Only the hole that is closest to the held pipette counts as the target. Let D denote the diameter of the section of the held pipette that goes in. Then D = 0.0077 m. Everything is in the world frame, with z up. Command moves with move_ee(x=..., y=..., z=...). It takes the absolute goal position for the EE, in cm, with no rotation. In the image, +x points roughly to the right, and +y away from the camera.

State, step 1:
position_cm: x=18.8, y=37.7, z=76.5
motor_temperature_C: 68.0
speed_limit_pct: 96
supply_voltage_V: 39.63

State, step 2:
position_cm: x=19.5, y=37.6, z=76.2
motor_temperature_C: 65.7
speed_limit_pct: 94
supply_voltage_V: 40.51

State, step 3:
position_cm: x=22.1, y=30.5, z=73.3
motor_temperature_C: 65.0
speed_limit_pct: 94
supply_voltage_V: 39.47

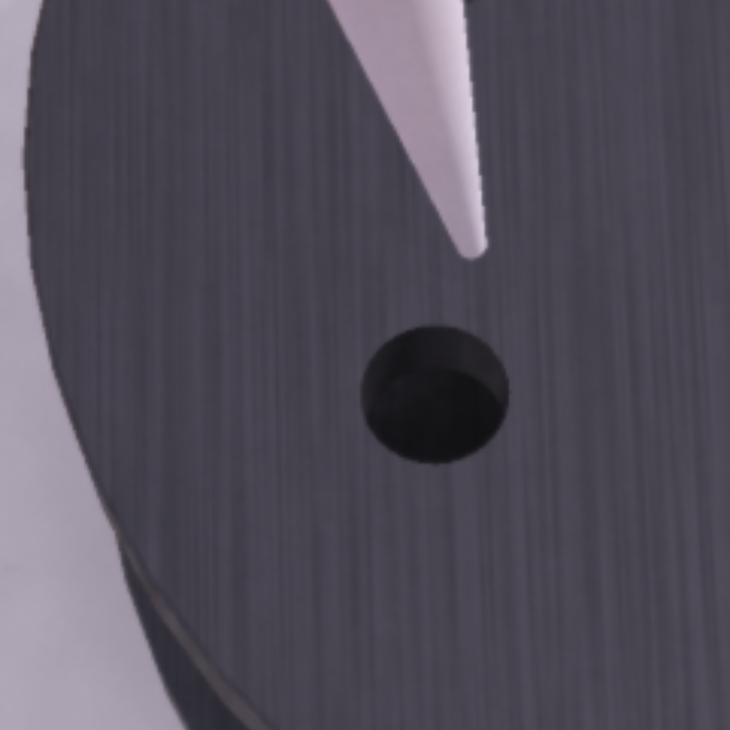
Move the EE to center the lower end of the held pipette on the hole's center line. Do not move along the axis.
move_ee(x=21.9, y=30.4, z=73.3)
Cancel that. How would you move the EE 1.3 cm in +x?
move_ee(x=23.4, y=30.5, z=73.3)
